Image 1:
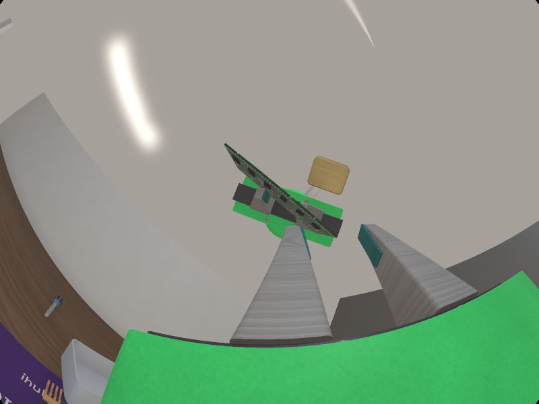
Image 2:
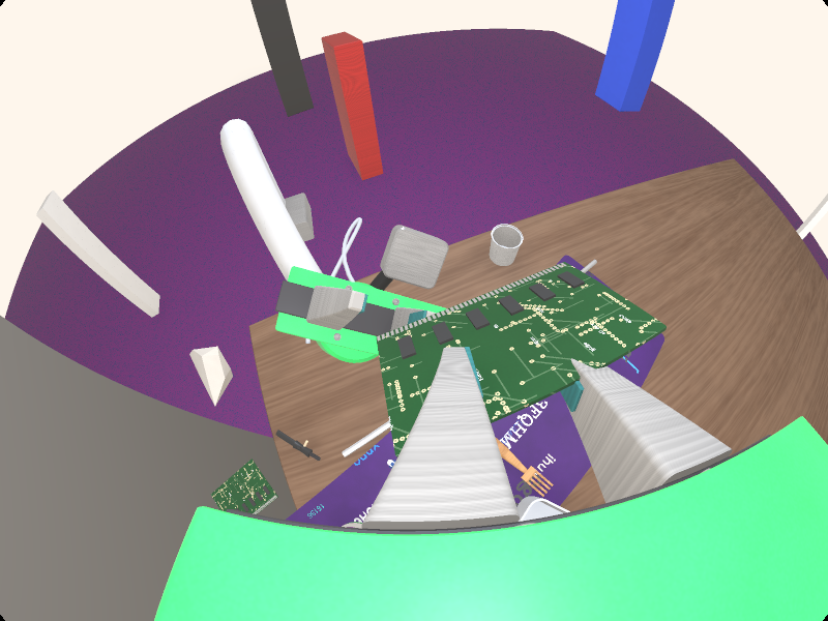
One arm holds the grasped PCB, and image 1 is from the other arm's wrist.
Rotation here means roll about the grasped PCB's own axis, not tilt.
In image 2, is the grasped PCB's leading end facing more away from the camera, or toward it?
Away
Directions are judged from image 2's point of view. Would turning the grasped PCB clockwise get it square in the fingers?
Yes
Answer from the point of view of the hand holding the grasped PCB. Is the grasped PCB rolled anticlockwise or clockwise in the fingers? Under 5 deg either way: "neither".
Anticlockwise
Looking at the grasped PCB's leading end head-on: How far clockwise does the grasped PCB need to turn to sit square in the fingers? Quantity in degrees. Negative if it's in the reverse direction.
-19
